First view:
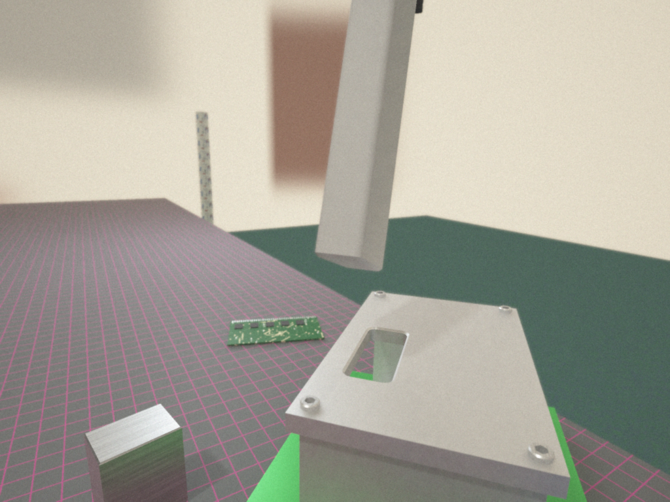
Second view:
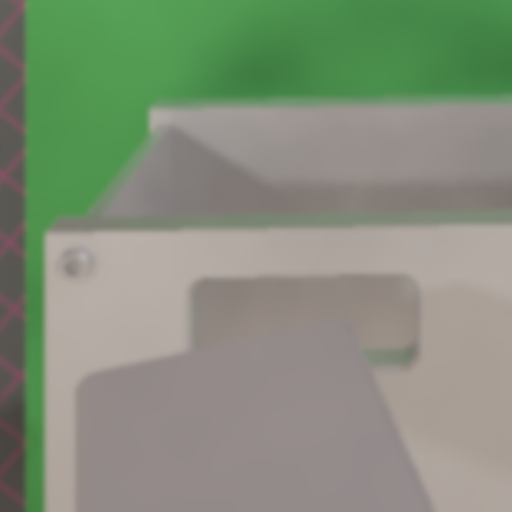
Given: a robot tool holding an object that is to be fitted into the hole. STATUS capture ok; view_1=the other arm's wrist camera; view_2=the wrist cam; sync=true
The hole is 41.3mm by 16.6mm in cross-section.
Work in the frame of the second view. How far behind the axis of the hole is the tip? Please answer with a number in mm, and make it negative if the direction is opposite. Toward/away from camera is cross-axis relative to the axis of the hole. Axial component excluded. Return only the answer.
-7
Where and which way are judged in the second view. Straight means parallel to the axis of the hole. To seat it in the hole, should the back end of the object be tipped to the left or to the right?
left
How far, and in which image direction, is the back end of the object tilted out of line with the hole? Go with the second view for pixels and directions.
19° to the right
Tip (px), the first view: (351, 264)
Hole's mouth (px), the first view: (378, 350)
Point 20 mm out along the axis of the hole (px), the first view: (381, 301)
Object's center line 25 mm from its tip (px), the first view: (361, 196)
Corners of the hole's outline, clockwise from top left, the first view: (369, 326), (408, 332), (390, 382), (342, 373)
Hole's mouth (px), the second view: (303, 325)
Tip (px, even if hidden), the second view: (219, 391)
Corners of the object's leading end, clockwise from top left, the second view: (83, 377), (343, 320), (343, 403), (83, 468)
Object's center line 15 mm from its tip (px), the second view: (233, 455)
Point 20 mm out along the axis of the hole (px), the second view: (284, 393)
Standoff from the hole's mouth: 35 mm
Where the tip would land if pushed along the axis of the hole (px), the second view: (263, 272)
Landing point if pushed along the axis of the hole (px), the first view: (349, 355)
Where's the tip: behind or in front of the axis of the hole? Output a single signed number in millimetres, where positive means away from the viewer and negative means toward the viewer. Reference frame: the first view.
-5
